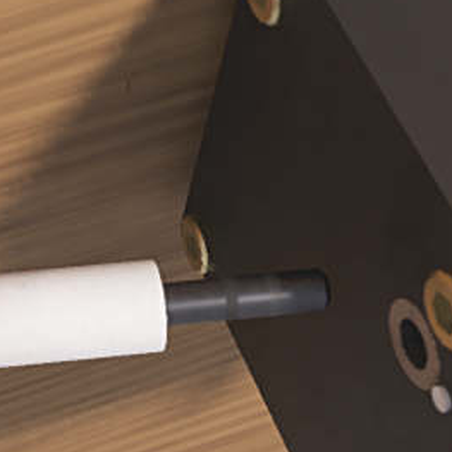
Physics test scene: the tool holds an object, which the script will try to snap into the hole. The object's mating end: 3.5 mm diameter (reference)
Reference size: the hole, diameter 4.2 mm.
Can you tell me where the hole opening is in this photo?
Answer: [413, 344]
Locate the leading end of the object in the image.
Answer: [326, 288]
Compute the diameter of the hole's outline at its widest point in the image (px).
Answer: 55
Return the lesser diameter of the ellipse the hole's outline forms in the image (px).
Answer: 23
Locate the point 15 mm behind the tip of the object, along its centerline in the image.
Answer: [144, 306]
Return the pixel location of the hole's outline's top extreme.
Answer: [405, 317]
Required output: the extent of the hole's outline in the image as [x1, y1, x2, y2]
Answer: [399, 317, 428, 370]
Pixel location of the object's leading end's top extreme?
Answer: [324, 273]
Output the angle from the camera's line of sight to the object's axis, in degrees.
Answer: 75
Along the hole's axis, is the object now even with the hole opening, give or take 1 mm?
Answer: no
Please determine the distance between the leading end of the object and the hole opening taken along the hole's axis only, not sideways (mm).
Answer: 3.7
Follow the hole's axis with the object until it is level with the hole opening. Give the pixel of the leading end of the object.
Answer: [367, 277]
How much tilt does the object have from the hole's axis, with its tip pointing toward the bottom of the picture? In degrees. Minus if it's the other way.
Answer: 10
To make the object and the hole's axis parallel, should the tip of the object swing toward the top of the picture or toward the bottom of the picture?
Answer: up
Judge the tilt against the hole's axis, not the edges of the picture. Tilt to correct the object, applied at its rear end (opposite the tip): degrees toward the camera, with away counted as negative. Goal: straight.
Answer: 7°
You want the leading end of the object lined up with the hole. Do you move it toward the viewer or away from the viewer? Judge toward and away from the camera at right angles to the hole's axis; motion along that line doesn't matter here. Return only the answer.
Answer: toward
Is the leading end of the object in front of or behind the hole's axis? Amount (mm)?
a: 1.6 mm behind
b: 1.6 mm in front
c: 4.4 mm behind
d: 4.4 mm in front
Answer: c
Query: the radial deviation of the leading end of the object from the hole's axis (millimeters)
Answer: 7.5
